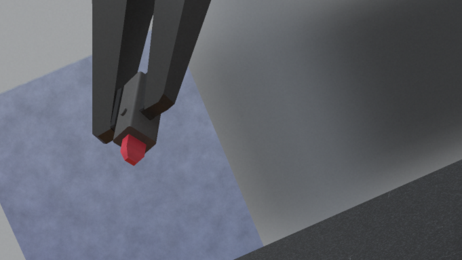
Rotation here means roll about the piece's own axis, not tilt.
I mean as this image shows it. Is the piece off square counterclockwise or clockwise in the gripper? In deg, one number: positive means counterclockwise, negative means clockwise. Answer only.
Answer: 12
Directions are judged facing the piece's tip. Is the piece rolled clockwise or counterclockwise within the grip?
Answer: Counterclockwise
